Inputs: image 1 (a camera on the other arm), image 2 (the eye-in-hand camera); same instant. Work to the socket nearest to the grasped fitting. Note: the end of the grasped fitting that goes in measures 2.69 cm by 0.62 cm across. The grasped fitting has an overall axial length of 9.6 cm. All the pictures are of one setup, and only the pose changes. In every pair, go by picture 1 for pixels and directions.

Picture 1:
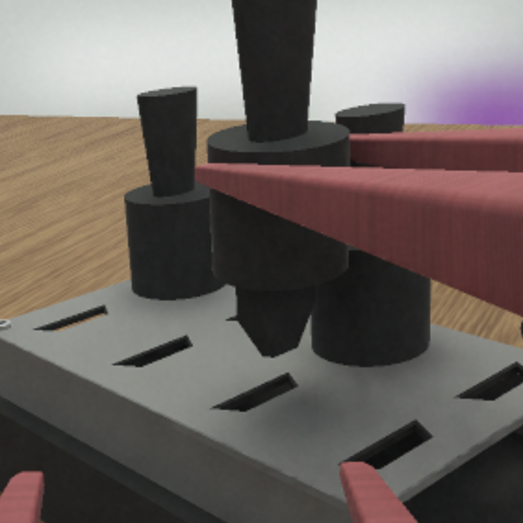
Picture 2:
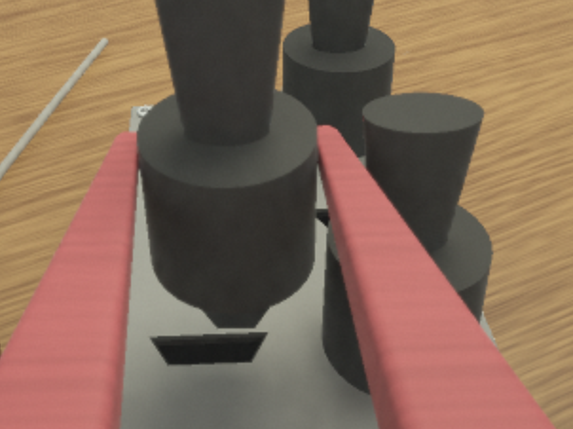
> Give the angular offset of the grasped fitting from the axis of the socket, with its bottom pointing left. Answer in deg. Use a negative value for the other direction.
0

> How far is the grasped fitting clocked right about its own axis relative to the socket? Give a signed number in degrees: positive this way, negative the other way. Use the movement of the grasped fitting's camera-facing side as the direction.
-3

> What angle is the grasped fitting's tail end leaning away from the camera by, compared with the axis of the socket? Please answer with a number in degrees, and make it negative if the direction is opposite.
-2

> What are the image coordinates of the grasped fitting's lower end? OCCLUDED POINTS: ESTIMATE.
(282, 351)

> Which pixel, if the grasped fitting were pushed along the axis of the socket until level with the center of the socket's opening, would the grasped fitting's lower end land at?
(283, 387)

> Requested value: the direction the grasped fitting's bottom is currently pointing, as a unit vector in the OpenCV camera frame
[0.07, 0.93, 0.36]

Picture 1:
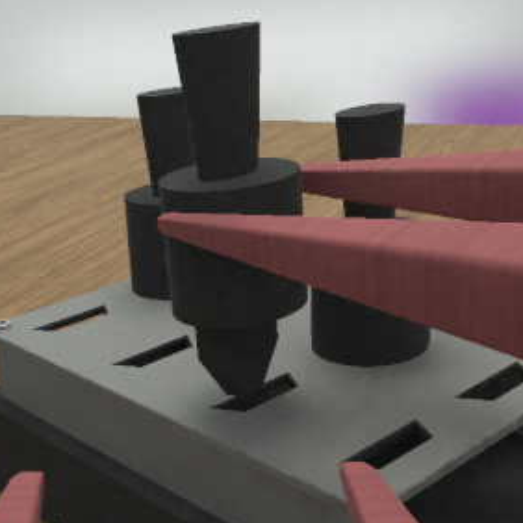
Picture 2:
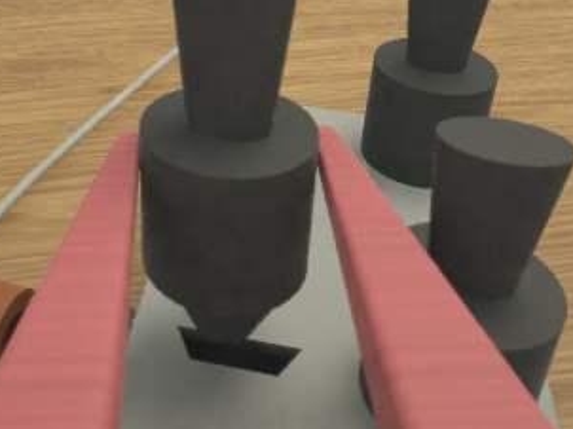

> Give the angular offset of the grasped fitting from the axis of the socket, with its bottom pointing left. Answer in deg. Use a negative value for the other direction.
-2

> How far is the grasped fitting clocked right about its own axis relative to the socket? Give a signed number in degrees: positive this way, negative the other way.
-3

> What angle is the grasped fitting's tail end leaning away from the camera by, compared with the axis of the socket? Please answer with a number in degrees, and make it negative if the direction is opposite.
0

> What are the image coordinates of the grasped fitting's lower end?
(247, 388)

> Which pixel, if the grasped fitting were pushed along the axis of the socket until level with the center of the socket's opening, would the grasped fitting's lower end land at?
(247, 397)

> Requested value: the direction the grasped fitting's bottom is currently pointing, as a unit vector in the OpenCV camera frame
[0.11, 0.94, 0.32]

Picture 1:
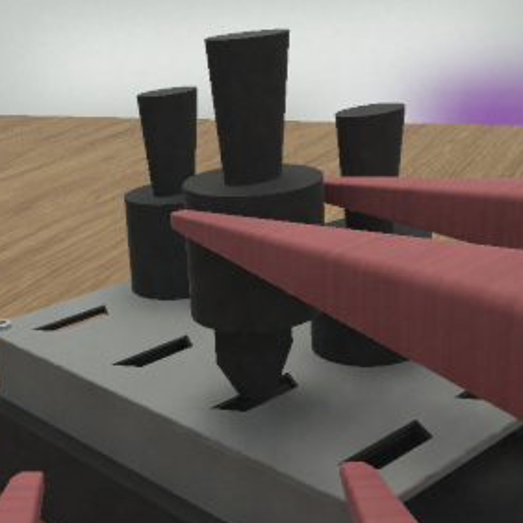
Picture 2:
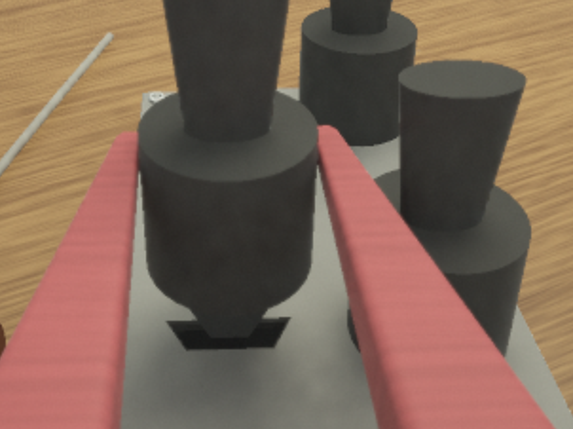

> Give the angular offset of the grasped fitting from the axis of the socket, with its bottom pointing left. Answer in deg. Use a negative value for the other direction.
0

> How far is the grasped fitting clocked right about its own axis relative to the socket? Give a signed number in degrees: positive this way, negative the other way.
0

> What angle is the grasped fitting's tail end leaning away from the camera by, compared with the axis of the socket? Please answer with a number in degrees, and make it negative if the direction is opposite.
0

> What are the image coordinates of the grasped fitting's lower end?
(261, 392)

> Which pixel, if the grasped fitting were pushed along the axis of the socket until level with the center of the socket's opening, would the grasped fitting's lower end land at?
(261, 394)

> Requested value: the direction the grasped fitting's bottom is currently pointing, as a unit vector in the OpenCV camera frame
[0.07, 0.94, 0.33]
